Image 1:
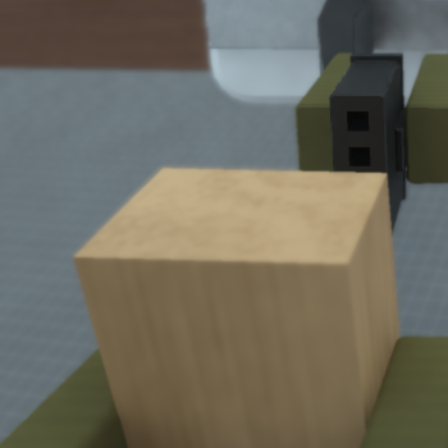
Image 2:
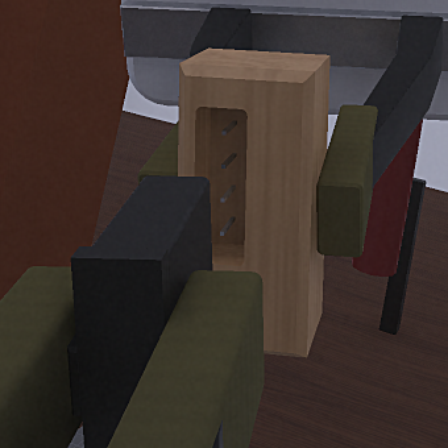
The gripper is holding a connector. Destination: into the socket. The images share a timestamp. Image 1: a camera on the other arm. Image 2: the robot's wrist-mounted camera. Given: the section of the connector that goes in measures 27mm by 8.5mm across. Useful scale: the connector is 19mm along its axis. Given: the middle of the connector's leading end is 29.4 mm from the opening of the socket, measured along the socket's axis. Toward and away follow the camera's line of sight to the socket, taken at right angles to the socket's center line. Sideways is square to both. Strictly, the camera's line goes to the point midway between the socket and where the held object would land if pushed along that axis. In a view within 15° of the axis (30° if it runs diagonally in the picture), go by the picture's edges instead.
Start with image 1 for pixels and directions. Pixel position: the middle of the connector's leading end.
[360, 174]
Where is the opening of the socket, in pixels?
[333, 313]
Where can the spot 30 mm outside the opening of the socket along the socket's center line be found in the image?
[391, 174]
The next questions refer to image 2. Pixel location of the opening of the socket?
[220, 186]
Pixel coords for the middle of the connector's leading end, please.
[180, 272]
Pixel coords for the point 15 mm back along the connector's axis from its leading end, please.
[138, 355]
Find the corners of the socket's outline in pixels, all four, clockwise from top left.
[195, 106], [247, 109], [244, 266], [193, 262]
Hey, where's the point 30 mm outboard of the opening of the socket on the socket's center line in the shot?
[142, 274]
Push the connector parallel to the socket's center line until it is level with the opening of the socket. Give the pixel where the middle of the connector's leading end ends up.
[247, 186]
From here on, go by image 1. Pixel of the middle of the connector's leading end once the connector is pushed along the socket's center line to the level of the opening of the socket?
[292, 309]
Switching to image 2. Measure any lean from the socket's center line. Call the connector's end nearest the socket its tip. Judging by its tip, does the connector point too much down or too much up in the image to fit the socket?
up
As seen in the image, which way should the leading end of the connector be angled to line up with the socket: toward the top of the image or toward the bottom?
bottom
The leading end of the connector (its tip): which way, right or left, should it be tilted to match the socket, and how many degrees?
Right, 5°
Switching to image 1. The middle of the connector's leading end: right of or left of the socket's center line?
Left
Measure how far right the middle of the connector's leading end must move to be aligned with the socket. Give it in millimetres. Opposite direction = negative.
5
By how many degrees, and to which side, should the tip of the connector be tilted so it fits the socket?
2° to the left
